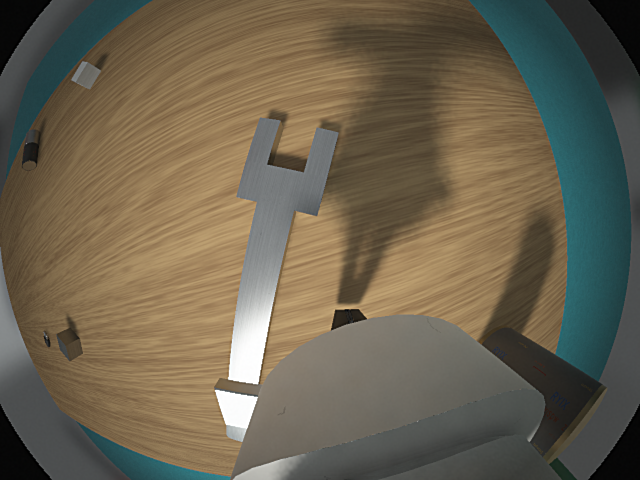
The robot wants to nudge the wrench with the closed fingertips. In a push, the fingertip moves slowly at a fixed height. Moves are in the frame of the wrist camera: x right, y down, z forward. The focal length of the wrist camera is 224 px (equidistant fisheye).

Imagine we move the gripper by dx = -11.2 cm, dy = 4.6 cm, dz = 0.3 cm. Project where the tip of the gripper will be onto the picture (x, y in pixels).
[198, 357]

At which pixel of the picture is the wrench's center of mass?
[254, 313]

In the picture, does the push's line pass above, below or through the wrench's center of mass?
Below it

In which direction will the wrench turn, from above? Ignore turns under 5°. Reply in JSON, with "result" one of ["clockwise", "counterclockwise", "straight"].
{"result": "clockwise"}
